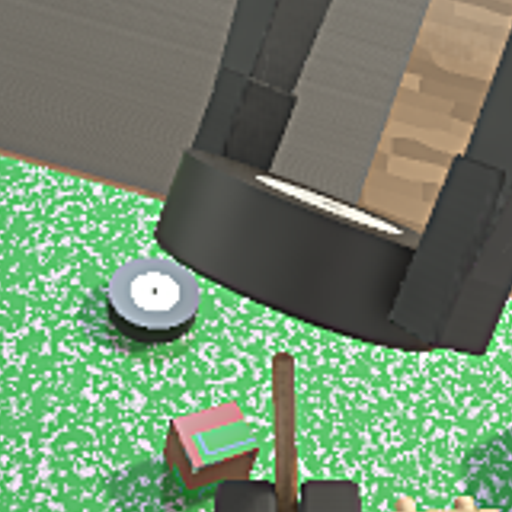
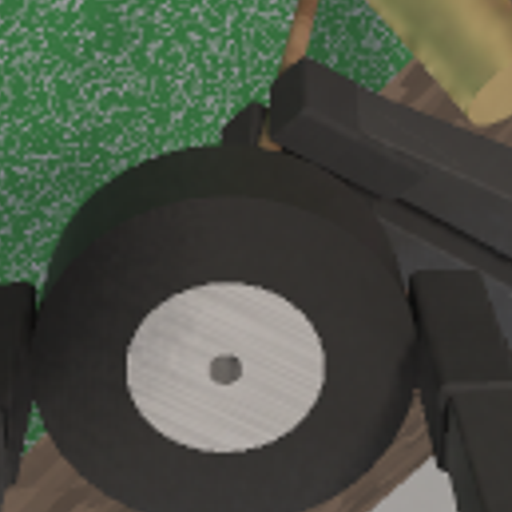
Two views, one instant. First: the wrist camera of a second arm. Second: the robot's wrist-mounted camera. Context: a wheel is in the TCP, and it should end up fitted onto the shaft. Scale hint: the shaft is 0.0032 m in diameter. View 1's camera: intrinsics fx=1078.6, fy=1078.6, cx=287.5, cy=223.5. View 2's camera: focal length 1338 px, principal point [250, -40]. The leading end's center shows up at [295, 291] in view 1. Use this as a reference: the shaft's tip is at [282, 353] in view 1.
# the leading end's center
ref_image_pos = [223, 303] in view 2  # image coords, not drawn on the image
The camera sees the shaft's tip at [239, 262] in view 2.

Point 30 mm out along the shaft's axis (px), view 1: [276, 141]
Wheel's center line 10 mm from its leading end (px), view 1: [320, 225]
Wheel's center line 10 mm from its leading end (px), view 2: [224, 352]
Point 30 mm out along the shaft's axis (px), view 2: [183, 473]
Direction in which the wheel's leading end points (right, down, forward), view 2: [-0.03, -0.32, 0.95]
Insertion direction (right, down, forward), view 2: [0.20, -0.60, 0.78]
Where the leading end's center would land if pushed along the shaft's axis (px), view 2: [238, 249]
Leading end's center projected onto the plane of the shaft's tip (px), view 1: [296, 350]
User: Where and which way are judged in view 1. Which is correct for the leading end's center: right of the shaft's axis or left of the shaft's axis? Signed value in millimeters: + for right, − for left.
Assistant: 2
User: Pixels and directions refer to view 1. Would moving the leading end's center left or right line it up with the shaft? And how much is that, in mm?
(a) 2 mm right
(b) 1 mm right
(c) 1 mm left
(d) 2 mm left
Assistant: d
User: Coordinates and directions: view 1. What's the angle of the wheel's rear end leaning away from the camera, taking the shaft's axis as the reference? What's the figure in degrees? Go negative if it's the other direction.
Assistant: 1
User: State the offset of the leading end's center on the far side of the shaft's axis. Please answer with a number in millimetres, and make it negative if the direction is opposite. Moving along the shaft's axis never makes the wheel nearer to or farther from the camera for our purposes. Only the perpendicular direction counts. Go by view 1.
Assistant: 2
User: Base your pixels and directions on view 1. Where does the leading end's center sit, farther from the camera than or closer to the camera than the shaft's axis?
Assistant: Farther
